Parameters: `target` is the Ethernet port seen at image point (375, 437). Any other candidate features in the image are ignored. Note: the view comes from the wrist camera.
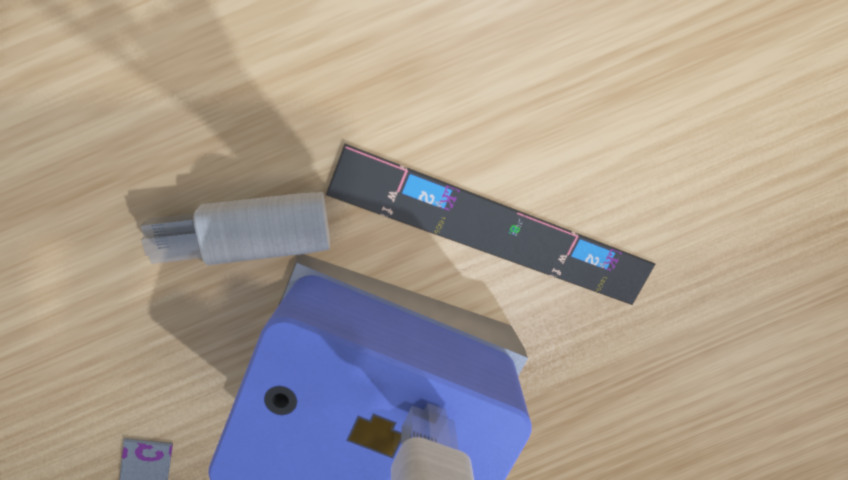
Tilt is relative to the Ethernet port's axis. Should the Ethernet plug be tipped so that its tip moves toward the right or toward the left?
Its tip should move toward the right.
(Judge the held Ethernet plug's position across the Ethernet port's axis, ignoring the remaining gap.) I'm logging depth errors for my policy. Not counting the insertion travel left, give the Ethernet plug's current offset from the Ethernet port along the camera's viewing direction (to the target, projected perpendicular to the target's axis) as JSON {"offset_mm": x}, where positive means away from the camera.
{"offset_mm": -7.8}
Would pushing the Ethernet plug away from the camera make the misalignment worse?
No
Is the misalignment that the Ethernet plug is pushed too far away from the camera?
No
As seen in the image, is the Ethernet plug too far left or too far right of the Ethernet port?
Too far right
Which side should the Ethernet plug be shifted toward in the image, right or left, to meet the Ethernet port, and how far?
Left, 13.0 mm
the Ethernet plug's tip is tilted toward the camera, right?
yes
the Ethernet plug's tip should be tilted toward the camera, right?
no
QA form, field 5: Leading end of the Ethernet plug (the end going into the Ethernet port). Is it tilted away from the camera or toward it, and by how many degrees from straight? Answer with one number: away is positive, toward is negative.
-1.8°
